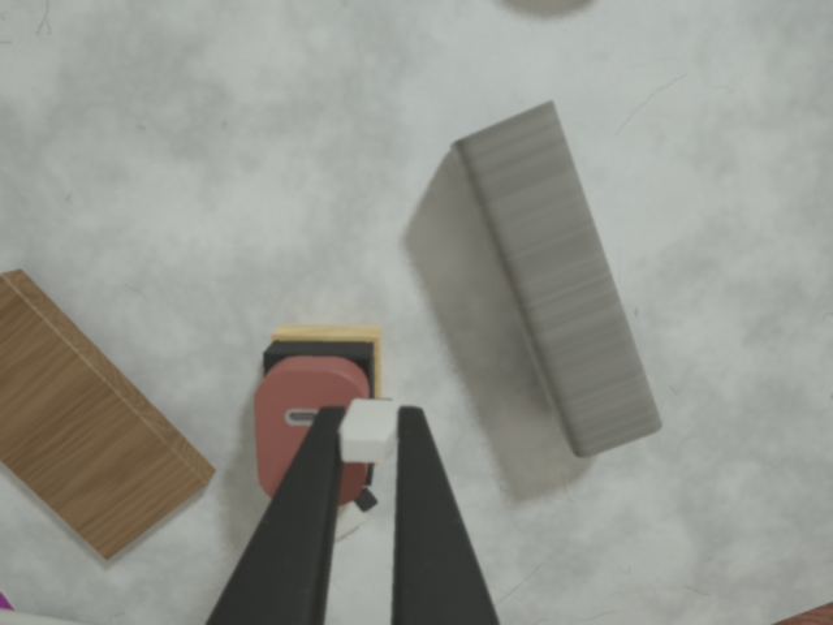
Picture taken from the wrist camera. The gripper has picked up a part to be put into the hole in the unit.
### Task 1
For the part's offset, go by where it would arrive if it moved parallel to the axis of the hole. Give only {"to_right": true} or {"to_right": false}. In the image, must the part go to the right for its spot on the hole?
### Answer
{"to_right": false}
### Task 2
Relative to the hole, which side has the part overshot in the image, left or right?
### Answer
Right
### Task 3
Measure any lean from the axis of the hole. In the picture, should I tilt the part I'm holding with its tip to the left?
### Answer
Yes
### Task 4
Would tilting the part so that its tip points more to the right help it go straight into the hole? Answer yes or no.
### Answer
no
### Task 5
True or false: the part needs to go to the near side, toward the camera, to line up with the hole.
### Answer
False
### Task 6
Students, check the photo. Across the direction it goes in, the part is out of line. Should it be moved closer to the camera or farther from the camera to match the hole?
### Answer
Farther
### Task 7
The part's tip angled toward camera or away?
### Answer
away
